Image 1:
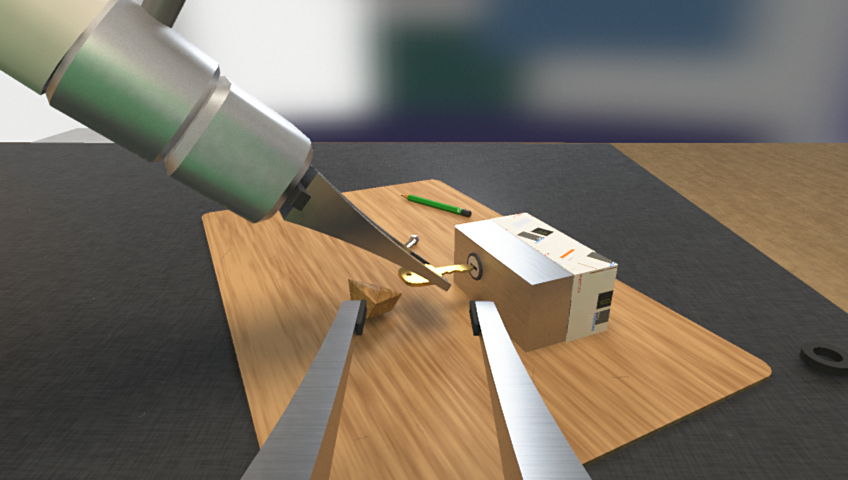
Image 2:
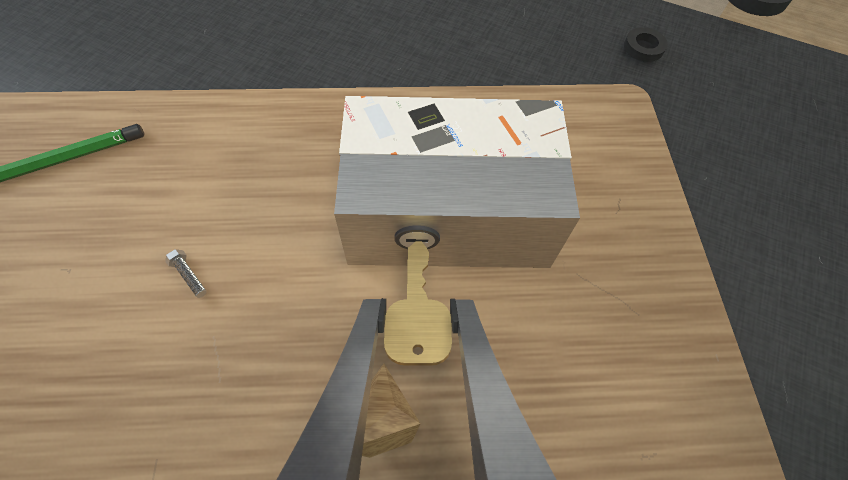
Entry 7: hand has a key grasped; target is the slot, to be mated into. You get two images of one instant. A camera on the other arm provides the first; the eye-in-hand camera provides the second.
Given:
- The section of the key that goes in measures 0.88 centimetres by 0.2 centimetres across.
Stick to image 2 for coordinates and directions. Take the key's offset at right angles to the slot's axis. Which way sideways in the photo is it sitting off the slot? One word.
right
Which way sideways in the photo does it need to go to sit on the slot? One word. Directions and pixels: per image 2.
left
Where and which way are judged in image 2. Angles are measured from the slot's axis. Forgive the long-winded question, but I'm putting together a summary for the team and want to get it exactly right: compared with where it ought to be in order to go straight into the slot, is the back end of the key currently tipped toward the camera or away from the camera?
Toward
